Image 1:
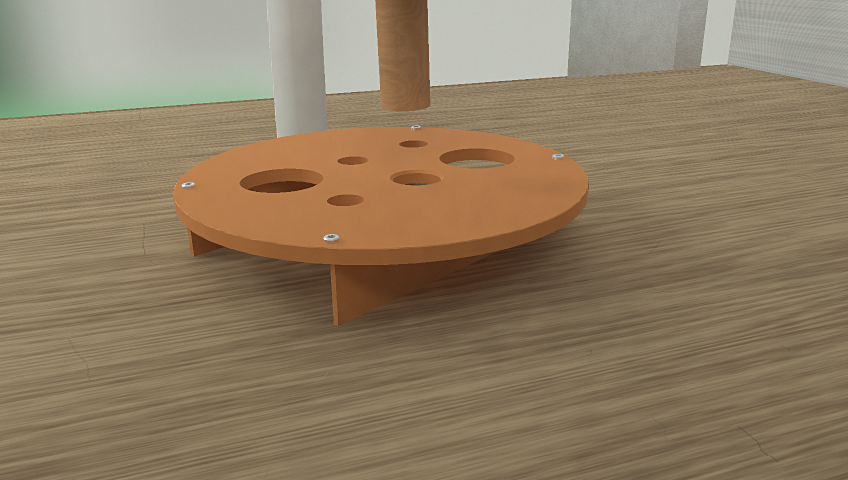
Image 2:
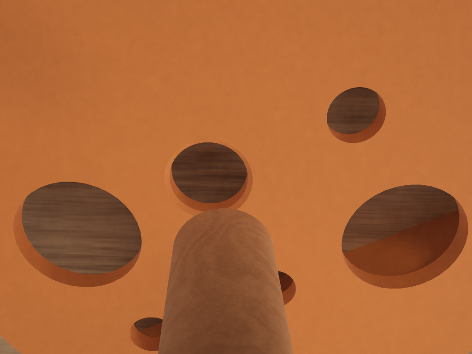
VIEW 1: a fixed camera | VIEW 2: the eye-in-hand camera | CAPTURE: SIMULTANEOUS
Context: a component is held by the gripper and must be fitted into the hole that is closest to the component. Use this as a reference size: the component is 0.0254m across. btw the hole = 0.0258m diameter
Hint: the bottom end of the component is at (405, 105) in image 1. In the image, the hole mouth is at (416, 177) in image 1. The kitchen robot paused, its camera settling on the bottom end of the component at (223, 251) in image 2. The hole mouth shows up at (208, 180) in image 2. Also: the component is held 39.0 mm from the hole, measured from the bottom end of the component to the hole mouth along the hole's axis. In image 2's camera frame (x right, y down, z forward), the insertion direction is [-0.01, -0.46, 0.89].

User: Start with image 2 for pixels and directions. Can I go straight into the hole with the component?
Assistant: Not yet. Shift the component 5.5 mm left. Then push it straight in.
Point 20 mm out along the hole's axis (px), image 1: (416, 140)
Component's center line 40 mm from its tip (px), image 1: (402, 25)
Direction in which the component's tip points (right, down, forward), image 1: [0.03, 0.92, 0.40]
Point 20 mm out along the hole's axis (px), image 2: (205, 212)
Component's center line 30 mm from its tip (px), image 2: (225, 339)
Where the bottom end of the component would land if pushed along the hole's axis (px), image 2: (225, 180)
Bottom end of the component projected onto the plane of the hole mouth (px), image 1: (407, 178)

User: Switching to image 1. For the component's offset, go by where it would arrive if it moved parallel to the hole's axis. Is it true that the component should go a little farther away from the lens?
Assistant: Yes

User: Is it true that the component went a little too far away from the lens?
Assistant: No
